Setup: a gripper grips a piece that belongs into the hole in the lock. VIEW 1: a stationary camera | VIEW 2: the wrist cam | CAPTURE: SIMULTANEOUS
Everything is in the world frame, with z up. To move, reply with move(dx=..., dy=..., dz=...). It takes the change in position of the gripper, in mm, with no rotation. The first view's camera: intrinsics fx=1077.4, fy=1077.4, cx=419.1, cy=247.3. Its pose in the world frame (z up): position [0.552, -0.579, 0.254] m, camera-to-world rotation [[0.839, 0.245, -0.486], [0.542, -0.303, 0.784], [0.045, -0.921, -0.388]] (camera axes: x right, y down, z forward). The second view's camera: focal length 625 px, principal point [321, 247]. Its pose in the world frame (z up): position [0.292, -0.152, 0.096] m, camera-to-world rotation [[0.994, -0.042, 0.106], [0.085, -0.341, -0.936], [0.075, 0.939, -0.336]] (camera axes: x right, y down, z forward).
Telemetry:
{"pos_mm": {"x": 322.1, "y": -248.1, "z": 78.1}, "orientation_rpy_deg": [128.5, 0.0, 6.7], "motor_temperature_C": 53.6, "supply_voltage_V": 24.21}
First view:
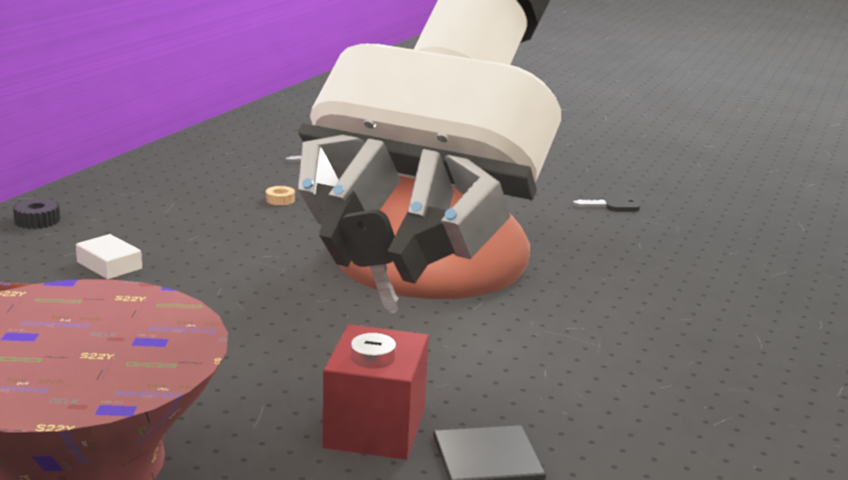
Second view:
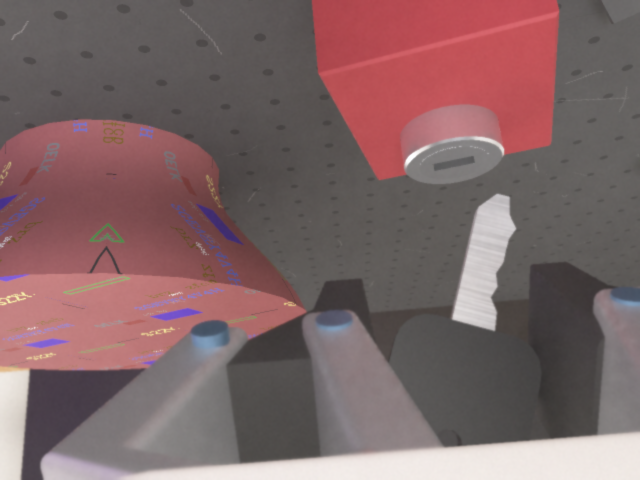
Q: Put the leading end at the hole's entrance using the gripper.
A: move(dx=-3.4, dy=-10.1, dz=-11.7)
